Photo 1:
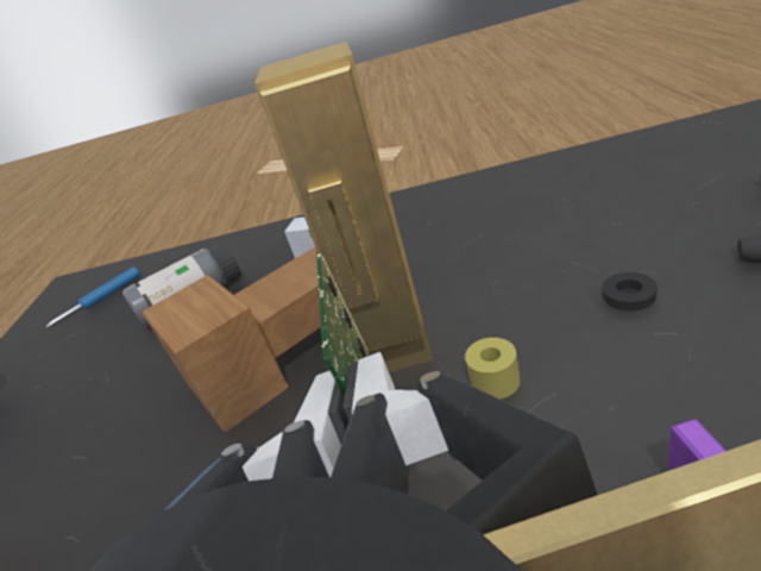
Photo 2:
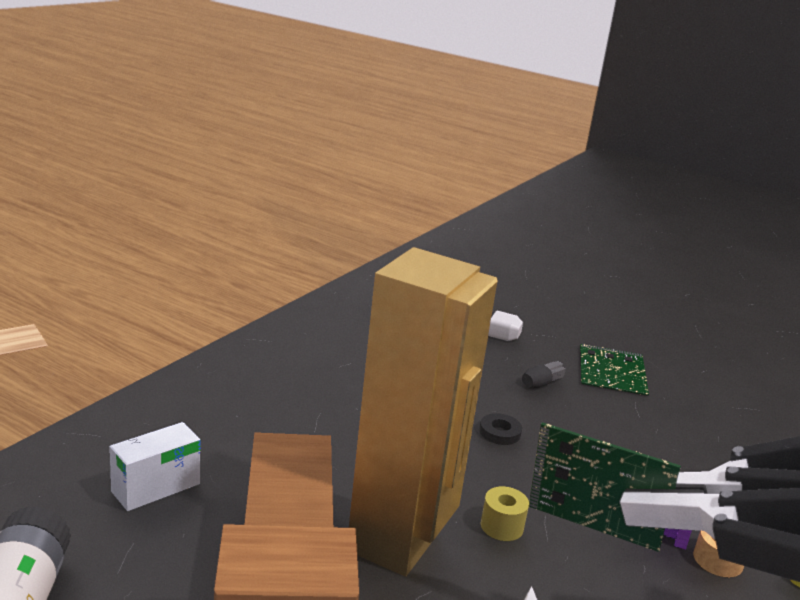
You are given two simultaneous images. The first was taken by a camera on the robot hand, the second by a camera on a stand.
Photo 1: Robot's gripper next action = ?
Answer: Roll the grasped board 5° clockwise, as seen from its rear end. Move the grasped board 3.7 mm right and 3.2 mm towards the camera. Then push it straight in.

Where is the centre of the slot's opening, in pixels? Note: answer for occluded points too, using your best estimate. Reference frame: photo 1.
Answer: (346, 249)

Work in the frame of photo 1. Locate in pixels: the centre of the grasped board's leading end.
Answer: (343, 303)

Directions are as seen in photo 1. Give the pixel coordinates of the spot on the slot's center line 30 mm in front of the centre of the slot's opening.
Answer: (351, 287)

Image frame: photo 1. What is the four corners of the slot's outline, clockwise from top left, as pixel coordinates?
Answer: (326, 200), (331, 198), (363, 293), (358, 295)

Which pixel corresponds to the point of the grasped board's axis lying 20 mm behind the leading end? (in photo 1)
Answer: (347, 335)

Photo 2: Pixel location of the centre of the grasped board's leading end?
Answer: (534, 465)

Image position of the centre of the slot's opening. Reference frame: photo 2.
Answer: (466, 429)

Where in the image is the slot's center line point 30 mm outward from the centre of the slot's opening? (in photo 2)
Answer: (527, 452)

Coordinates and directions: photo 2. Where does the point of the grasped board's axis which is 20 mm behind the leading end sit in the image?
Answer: (578, 479)

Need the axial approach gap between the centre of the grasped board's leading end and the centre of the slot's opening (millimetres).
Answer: 35.7

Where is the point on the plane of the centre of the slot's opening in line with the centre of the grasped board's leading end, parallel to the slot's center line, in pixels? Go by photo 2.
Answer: (462, 438)

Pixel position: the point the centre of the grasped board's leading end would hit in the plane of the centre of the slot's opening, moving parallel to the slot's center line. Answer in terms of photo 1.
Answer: (338, 257)

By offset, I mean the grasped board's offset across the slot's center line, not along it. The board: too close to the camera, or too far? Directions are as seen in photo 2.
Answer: Too close

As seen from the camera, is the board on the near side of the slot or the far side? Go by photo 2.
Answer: near
